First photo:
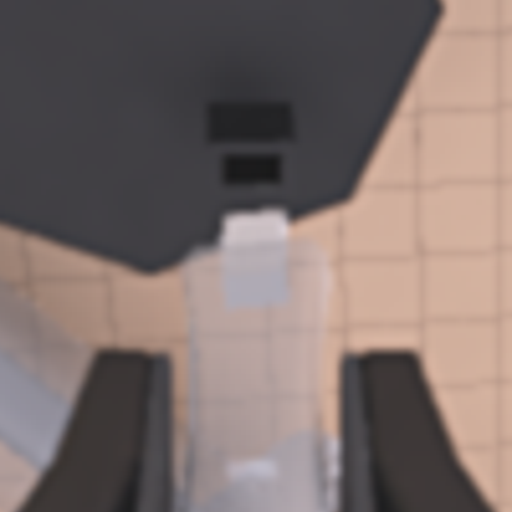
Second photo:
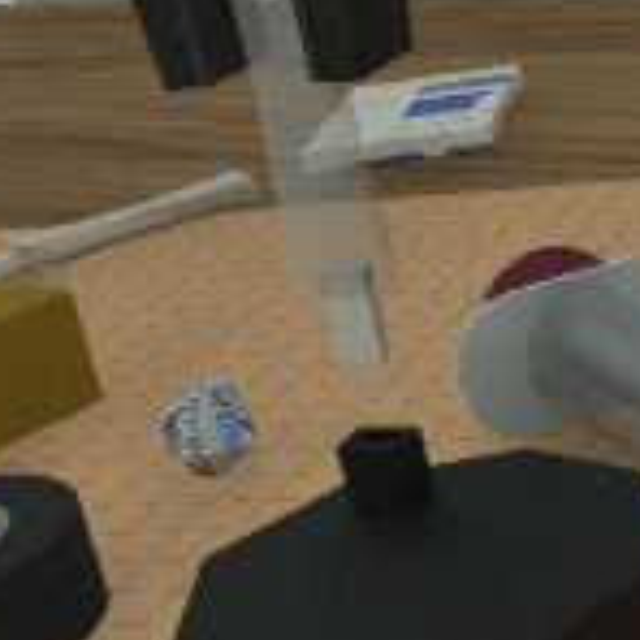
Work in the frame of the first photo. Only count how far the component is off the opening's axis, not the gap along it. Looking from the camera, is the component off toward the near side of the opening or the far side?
Far side
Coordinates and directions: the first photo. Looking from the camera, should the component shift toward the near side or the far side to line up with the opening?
Near side
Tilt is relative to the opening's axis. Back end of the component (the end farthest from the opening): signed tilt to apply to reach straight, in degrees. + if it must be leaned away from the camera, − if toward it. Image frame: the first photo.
2°
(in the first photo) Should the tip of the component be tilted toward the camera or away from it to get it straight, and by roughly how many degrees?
Toward the camera, 2°
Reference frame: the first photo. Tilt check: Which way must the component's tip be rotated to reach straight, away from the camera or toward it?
The tip must be rotated 2° toward the camera.
